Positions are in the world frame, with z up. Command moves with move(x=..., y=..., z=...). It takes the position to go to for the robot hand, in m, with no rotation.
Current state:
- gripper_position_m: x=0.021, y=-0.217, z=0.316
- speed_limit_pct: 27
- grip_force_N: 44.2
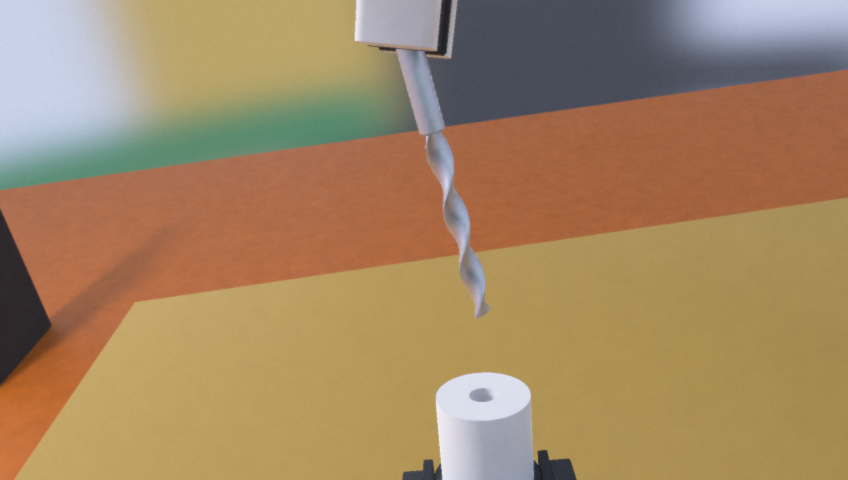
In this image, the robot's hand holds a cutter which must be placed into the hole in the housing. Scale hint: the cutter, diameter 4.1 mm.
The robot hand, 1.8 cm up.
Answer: move(x=0.021, y=-0.217, z=0.334)
